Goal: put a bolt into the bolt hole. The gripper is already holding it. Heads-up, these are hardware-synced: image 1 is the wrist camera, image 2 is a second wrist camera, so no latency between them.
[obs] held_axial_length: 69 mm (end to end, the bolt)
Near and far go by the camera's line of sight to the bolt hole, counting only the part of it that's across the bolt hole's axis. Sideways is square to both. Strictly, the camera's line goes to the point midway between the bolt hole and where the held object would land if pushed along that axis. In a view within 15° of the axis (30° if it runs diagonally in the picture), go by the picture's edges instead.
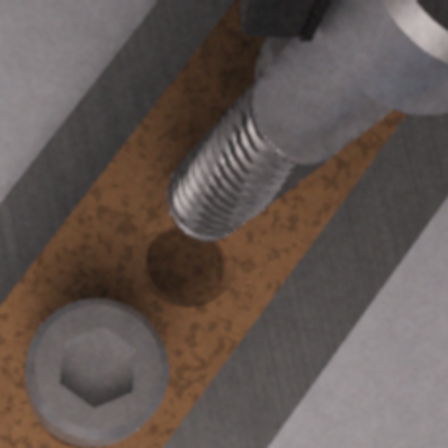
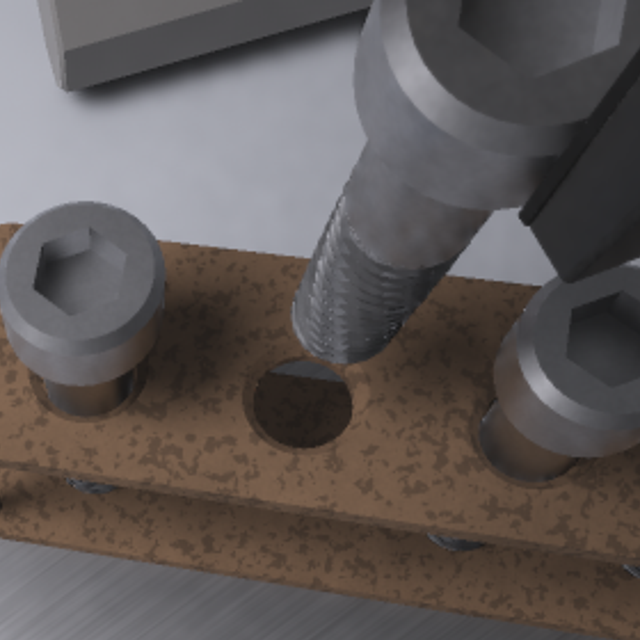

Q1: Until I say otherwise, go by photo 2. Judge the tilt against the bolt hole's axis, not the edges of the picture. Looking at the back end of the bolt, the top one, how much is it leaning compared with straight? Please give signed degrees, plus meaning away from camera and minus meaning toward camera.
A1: -9°

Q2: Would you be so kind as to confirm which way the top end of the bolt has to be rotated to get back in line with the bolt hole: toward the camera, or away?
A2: Away

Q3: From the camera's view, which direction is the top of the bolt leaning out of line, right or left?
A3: Right

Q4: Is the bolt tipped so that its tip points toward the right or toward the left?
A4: Its tip points toward the left.

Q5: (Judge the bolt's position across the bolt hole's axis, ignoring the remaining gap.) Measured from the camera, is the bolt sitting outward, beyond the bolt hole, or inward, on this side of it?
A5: Outward

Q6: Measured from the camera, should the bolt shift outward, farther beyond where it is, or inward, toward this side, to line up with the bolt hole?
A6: Inward

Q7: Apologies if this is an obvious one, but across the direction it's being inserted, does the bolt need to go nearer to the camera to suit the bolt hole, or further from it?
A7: nearer

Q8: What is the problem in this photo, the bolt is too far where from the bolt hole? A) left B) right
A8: B

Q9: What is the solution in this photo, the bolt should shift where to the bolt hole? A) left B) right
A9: A

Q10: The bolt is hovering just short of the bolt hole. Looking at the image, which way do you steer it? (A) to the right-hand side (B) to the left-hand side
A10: B
